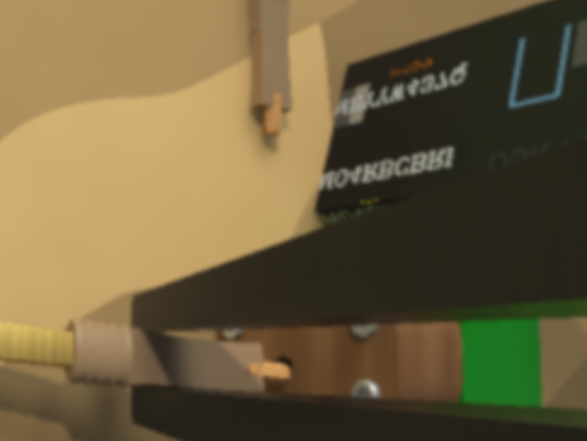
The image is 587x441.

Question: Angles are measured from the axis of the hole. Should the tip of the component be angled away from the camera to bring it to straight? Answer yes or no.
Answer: yes
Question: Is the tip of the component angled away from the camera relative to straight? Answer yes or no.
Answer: no
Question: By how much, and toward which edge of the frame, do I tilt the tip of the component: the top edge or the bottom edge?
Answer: 6° toward the top edge
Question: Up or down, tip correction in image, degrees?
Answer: Up 6°
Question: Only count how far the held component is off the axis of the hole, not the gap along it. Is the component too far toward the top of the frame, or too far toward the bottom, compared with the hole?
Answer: Too far toward the bottom
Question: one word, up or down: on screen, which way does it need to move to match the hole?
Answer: up
